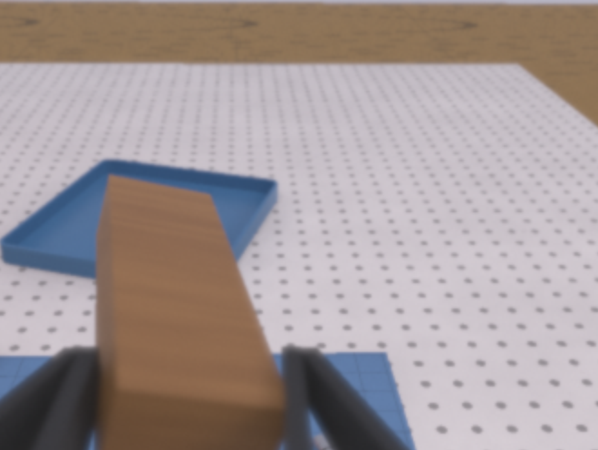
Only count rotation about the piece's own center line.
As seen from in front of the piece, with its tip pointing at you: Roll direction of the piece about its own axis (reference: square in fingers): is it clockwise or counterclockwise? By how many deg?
15.7° counterclockwise

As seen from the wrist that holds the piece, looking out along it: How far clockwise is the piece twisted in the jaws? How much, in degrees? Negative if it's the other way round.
15.7
